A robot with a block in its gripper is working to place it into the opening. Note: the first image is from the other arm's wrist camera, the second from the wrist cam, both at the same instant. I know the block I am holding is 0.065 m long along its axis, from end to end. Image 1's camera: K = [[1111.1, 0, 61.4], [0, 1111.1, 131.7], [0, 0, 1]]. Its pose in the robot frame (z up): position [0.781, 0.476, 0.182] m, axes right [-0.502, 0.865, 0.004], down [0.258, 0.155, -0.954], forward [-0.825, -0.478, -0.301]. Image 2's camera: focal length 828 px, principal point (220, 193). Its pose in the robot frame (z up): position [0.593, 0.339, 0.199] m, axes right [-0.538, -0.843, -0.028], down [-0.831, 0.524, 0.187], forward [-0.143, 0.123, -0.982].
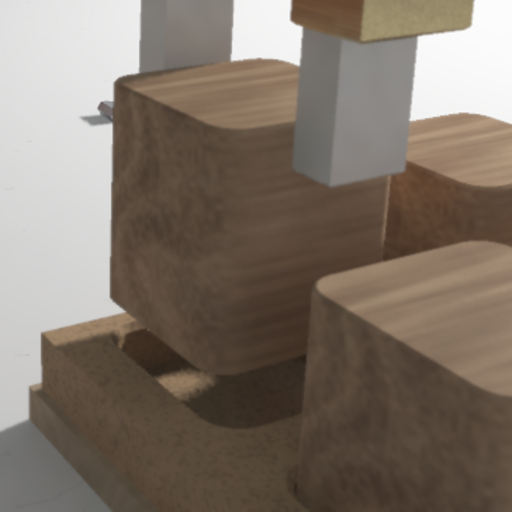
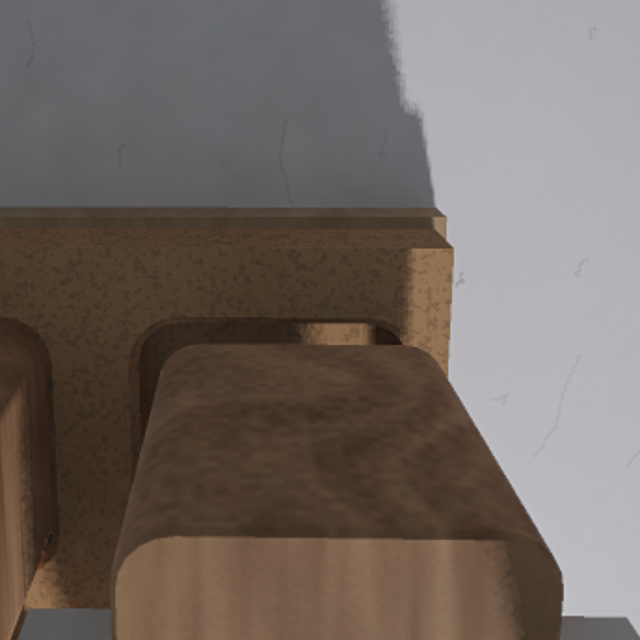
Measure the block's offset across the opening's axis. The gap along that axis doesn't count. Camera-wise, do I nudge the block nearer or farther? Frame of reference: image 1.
nearer
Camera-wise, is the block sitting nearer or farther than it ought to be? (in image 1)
farther
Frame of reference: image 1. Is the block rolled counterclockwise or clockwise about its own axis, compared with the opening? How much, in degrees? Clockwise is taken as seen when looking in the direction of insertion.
0°
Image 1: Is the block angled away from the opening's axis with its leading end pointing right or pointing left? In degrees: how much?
0°
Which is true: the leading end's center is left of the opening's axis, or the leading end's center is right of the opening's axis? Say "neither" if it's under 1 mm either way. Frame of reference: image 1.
Left
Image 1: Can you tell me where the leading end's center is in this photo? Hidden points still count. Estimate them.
(238, 312)
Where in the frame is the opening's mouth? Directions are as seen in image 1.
(250, 353)
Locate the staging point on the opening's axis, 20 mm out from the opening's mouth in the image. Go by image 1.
(254, 288)
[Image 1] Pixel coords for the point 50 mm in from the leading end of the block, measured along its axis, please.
(248, 144)
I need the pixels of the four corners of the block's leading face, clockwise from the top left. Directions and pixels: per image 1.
(102, 293), (258, 257), (384, 333), (213, 381)
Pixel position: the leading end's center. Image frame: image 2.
(299, 474)
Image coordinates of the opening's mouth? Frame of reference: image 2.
(272, 452)
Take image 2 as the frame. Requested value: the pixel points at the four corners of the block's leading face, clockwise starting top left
(163, 346), (441, 347), (429, 595), (167, 591)
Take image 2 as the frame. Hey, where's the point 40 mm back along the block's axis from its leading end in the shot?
(315, 602)
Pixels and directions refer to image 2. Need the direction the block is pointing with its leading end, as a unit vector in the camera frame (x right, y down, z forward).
[0.03, -0.19, 0.98]
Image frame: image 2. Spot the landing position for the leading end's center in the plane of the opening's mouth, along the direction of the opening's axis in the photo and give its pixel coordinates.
(296, 449)
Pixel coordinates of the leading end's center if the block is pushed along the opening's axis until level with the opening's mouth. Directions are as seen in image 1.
(236, 345)
